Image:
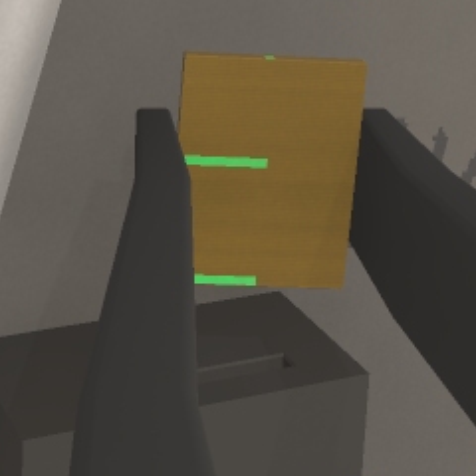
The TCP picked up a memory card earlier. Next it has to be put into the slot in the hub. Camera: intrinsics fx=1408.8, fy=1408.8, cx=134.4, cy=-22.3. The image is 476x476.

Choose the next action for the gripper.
Swing the memory card's back end 2° to the left, pivoting on its leading end. Turn it 18° anticlockwise, as seen from its back end. Shift the memory card 5.7 mm to the left. Then push it straight in.
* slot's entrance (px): [208, 374]
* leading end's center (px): [254, 283]
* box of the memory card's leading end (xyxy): [165, 277, 342, 289]
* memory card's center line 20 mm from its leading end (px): [267, 143]
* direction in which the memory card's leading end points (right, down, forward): [-0.07, 0.97, 0.22]
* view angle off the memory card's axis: 65°
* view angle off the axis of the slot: 61°
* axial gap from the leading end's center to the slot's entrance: 14.0 mm
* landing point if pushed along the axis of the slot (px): [249, 376]
